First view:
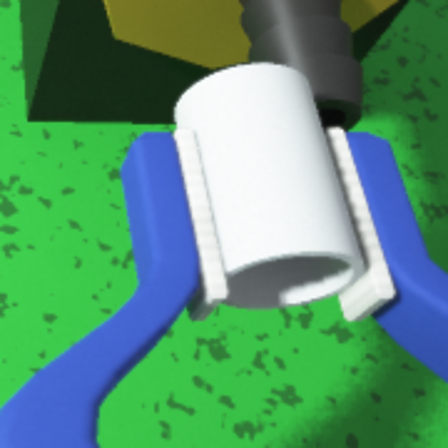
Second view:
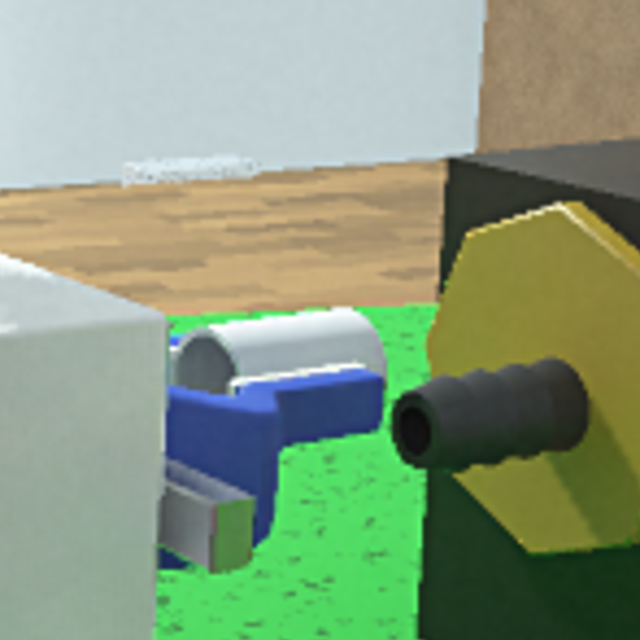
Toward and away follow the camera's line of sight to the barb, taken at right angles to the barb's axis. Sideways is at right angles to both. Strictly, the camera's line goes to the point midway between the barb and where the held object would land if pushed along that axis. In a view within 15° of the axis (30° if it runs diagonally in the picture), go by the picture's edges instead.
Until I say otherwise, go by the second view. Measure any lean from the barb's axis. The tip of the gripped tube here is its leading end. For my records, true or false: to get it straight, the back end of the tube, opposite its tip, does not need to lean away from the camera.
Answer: False
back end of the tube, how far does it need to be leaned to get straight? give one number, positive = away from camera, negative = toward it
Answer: +2°
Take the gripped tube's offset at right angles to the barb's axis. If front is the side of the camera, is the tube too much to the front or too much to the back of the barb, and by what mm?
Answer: Too much to the back, 10.1 mm.
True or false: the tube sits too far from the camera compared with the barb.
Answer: True
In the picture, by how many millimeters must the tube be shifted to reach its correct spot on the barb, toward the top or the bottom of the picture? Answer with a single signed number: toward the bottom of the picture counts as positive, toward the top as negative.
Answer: +10.3 mm
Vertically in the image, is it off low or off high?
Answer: High
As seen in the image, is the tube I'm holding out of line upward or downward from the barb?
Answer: upward
